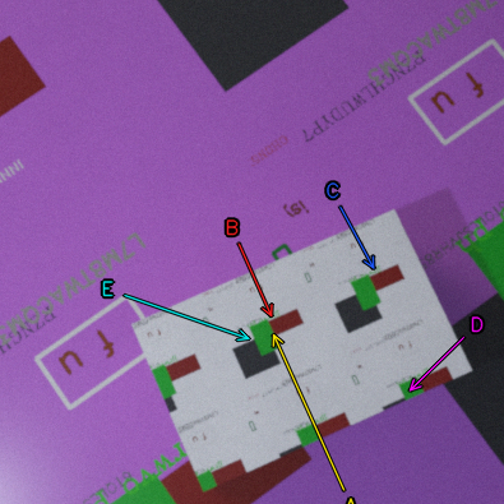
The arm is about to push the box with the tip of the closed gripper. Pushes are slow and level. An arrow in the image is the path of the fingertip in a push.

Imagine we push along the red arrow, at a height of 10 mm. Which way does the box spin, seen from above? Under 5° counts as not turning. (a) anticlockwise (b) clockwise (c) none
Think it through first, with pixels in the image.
The push goes from (238, 243) to (271, 315).
In the image, it goes mostly down.
The center of mass is at (295, 351). Projected to the push's height, it's at (291, 353).
The push's line passes through the center of mass.
Pushing down, through the center of mass, slides it with almost no turn.
Answer: c
